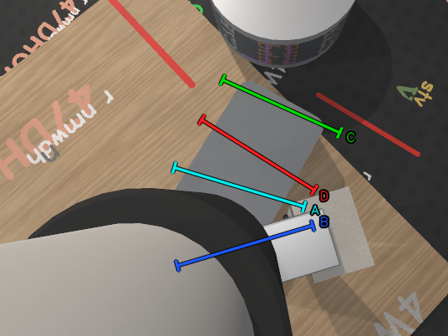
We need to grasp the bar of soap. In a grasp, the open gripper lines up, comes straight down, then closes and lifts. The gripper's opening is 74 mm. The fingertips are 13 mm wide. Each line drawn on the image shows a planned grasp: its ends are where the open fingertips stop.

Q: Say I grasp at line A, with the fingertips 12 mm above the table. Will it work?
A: Yes
